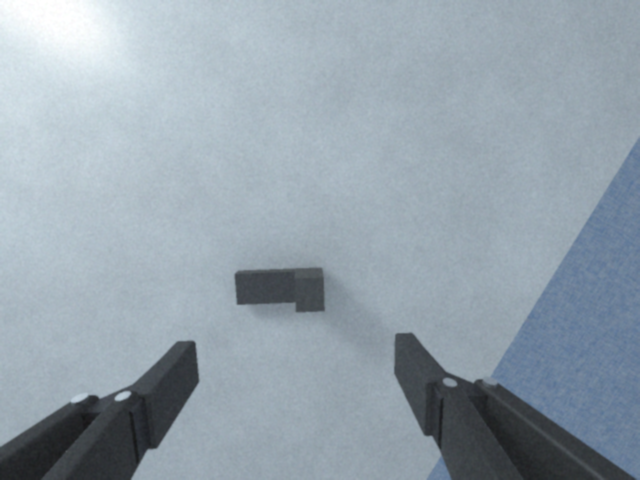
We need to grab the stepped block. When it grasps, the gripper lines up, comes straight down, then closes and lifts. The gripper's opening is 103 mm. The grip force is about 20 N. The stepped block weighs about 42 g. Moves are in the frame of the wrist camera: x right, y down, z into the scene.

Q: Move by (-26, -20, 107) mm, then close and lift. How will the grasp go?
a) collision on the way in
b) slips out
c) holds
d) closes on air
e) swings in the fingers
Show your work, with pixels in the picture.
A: Open fingertips: (224, 285) and (334, 282)
Their height above the table: 8 mm
Way in: clear.
The fingers overlap it by 27 mm from their tips.
Width at the pads: 80 mm
Once gripped, the pads press on it head-on.
Weight: about 42 g
Center of mass: (290, 287), 6 mm horizontally from the middle of where it's gripped
The pads can hold that.
Answer: c

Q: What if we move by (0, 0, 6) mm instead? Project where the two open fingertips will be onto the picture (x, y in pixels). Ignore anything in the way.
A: (203, 356) and (390, 349)

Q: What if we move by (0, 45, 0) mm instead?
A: (197, 448) and (393, 438)
